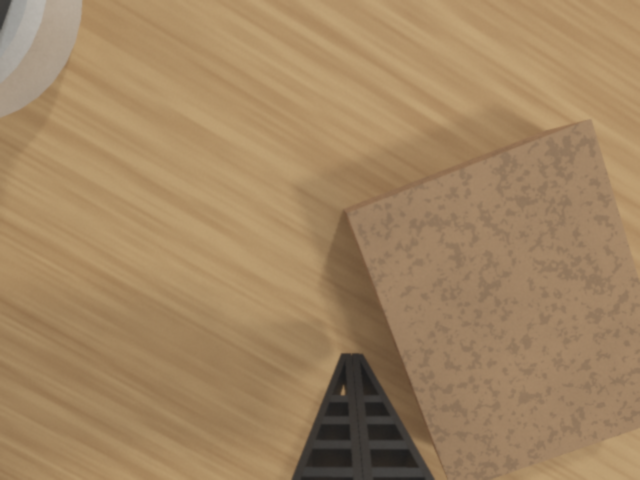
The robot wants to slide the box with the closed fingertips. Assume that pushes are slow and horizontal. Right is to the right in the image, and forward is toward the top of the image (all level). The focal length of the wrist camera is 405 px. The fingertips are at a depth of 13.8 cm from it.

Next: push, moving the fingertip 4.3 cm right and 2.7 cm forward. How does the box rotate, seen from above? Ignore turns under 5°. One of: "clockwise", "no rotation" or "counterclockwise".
clockwise
